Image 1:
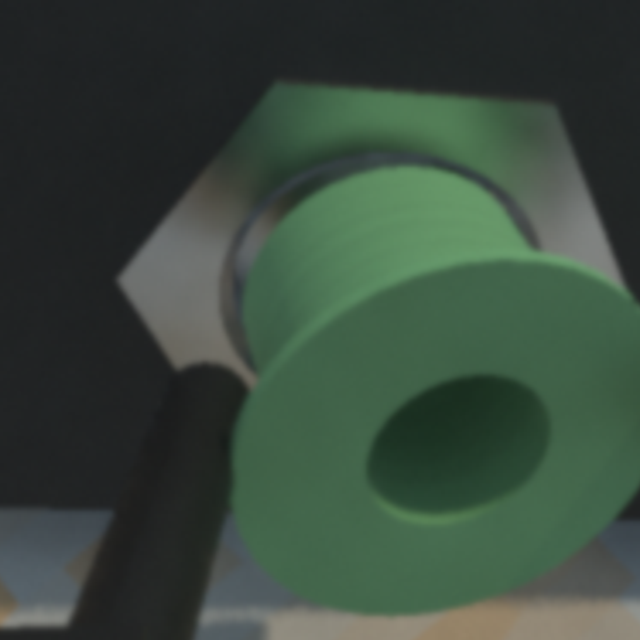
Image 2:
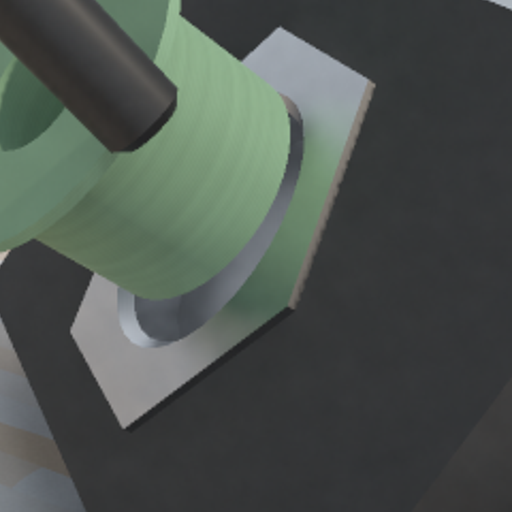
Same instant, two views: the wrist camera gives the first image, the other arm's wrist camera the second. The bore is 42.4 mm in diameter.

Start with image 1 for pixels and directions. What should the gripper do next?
Tilt the held spacer's tail end 9° to the left, pivoting on its leading end. Move the held spacer 3.3 mm away from the viewer. Then push it straight in.
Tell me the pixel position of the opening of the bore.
x=383, y=293
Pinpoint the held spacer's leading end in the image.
x=385, y=292
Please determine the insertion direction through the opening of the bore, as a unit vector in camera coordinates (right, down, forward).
[-0.12, -0.50, 0.85]
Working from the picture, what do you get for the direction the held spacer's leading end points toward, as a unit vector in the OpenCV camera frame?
[-0.28, -0.48, 0.83]
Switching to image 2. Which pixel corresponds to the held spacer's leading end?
x=195, y=186
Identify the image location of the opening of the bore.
x=205, y=217
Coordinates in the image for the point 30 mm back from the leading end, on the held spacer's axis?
x=51, y=90
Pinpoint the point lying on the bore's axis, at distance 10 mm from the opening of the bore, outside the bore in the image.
x=156, y=186
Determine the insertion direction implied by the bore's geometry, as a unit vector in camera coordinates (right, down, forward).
[0.75, 0.45, 0.49]
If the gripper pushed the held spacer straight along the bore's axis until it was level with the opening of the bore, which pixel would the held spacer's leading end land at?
x=215, y=199
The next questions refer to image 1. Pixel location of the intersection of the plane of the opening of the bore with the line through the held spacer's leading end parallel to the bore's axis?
x=382, y=273
